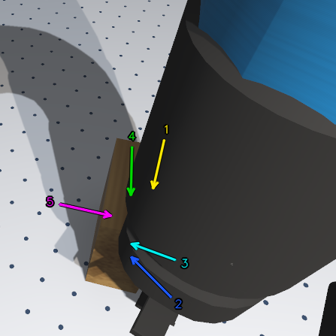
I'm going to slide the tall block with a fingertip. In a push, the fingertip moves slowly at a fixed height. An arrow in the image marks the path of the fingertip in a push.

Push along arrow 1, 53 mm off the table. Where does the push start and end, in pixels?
From (164, 140) to (153, 187)

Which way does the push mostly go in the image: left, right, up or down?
down

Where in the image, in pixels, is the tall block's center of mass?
(126, 219)

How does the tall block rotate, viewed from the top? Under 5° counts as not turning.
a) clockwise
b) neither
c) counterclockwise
a
